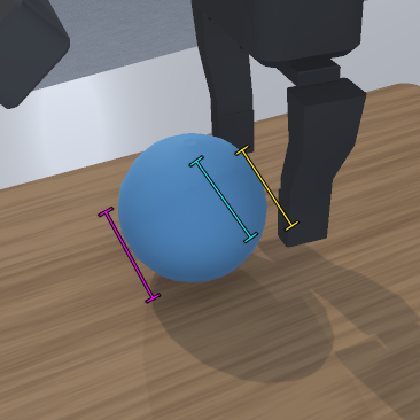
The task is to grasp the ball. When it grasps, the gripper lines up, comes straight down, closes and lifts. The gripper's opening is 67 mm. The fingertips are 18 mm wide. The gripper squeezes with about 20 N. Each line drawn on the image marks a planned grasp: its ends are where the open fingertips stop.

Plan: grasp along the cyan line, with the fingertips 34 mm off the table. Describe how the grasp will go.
It's held firmly, and lifts cleanly.
